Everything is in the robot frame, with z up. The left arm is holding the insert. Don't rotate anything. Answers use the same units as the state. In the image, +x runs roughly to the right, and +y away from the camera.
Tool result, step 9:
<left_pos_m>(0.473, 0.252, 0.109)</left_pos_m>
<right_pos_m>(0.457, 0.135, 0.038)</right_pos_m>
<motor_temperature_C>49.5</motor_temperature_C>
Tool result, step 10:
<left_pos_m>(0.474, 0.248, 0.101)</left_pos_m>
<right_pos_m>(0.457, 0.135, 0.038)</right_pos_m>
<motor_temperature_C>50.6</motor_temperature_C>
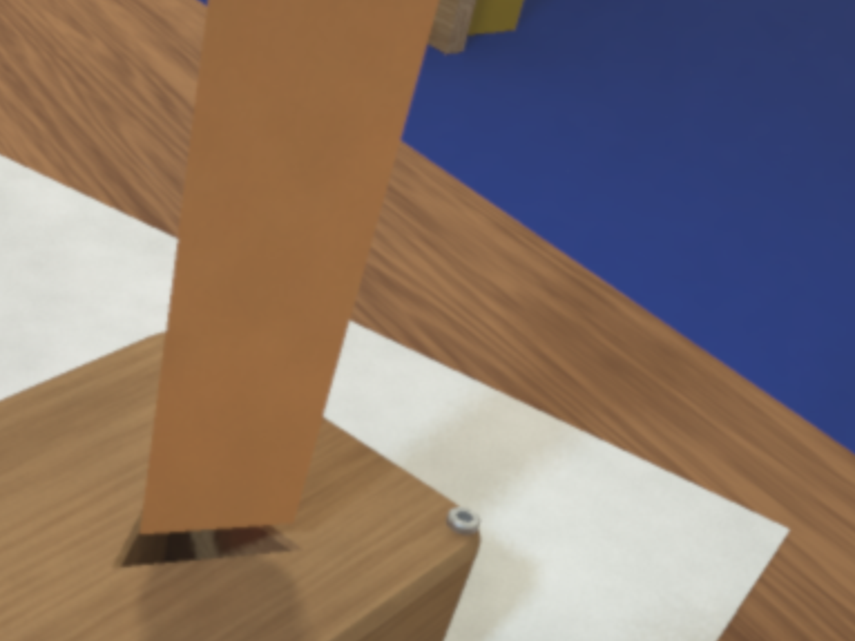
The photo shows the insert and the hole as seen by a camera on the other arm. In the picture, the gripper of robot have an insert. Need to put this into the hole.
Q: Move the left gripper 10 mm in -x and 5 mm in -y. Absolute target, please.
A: (0.464, 0.243, 0.101)
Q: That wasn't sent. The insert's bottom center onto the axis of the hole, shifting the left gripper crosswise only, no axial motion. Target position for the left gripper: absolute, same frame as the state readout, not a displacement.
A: (0.473, 0.250, 0.101)
